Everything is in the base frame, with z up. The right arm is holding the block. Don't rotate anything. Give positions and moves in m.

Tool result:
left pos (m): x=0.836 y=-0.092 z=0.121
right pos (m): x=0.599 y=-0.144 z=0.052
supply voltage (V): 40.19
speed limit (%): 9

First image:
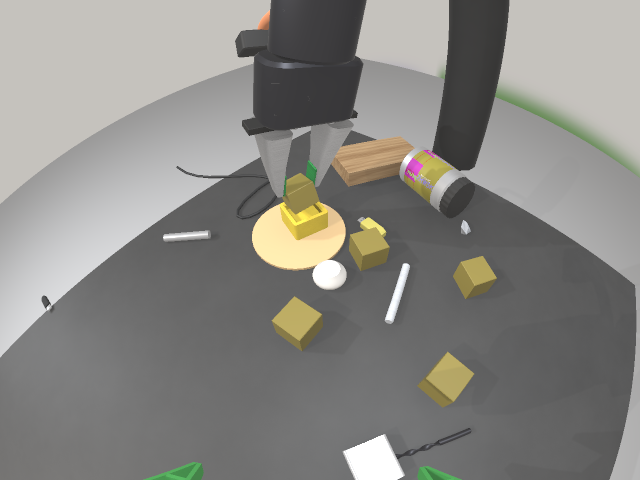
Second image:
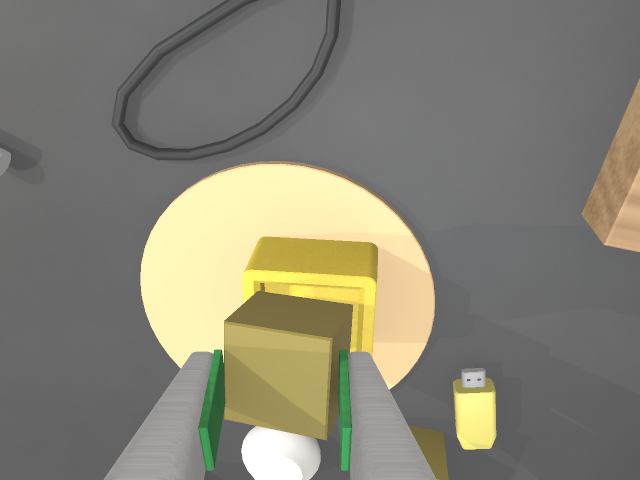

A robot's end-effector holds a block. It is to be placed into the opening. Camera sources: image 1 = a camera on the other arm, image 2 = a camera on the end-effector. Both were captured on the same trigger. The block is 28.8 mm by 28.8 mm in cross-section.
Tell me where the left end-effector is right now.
x=0.836 y=-0.092 z=0.121

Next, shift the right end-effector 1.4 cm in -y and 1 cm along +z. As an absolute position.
x=0.599 y=-0.158 z=0.062
